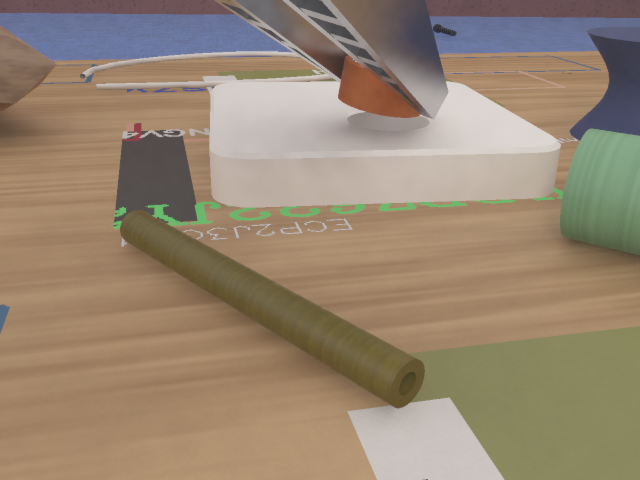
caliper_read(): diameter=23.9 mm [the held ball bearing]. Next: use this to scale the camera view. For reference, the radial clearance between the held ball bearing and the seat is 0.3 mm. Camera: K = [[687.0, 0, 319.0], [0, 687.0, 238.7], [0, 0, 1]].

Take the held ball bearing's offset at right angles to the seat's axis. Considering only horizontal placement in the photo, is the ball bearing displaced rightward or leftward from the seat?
It's displaced leftward.
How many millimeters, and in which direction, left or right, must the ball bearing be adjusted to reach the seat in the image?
2.7 mm, right
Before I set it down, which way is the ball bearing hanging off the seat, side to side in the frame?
Left
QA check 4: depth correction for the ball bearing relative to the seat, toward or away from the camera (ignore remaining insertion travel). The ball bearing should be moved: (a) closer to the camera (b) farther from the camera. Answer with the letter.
b
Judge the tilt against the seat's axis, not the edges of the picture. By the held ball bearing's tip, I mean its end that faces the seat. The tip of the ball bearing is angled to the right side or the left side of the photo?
It is angled to the left side.
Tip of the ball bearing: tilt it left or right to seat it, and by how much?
Right by 9°
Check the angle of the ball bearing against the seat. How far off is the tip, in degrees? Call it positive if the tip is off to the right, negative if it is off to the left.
-9°
